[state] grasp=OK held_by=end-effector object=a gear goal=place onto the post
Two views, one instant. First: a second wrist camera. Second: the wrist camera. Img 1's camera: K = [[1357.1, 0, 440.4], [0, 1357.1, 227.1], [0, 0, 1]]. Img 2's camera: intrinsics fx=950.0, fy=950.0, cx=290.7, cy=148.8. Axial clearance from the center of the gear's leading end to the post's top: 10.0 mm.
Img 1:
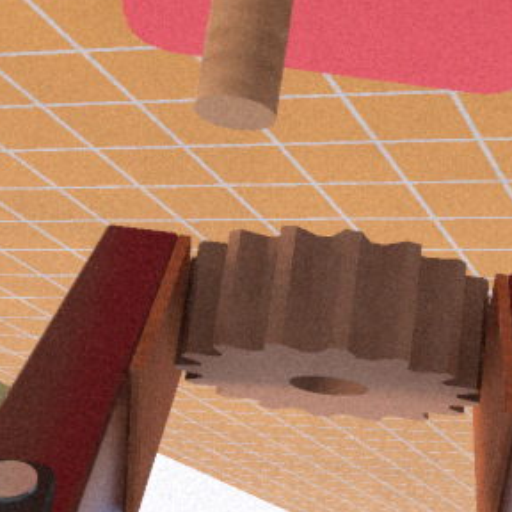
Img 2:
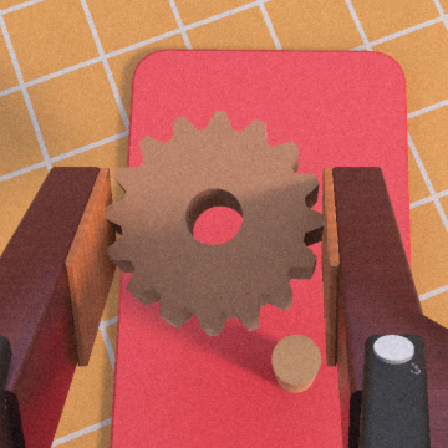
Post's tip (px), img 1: [234, 113]
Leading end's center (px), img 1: [341, 278]
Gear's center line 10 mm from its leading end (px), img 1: [331, 362]
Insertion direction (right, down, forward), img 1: [0.09, -0.94, 0.34]
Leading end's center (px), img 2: [219, 232]
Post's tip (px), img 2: [296, 359]
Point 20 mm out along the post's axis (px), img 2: [297, 350]
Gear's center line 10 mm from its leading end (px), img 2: [215, 219]
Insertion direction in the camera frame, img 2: [0.00, 0.28, 0.96]
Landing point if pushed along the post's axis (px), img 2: [223, 243]
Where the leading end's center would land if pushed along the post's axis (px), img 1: [352, 198]
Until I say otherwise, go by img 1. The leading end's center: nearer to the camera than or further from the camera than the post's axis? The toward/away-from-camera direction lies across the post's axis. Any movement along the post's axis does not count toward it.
Further
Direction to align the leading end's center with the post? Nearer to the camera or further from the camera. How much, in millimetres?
Nearer, 20 mm
